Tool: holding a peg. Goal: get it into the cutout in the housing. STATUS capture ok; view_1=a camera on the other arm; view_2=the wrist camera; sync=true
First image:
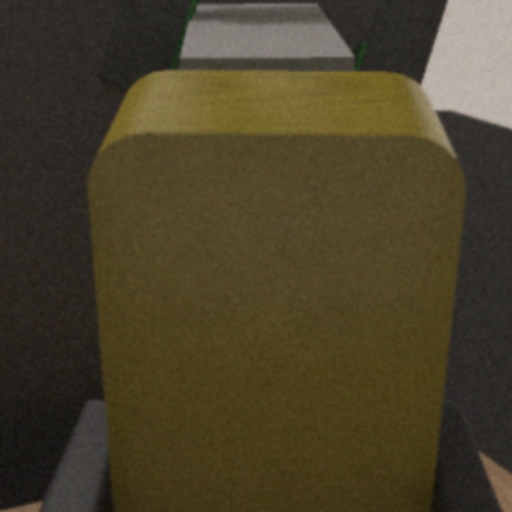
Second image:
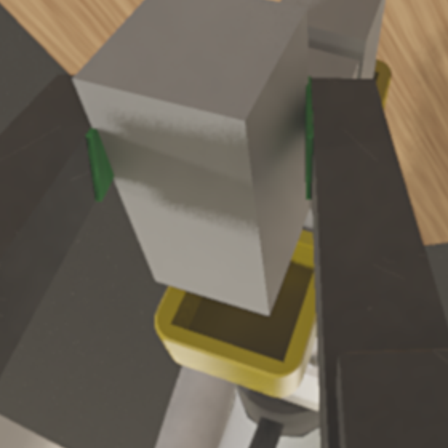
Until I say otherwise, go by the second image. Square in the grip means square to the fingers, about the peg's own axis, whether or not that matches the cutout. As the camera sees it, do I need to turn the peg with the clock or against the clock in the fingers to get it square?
against
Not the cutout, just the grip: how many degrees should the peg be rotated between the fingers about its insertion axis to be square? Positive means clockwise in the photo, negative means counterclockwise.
-18.9°
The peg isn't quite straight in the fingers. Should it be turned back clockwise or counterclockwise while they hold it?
It should be turned back counterclockwise, 18.9 degrees.
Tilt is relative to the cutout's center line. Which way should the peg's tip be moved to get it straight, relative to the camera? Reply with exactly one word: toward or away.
away
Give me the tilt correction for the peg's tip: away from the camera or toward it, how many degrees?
Away from the camera, 6.0°
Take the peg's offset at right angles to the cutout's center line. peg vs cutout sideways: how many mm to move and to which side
1.4 mm, right
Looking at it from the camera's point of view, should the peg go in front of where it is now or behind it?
front
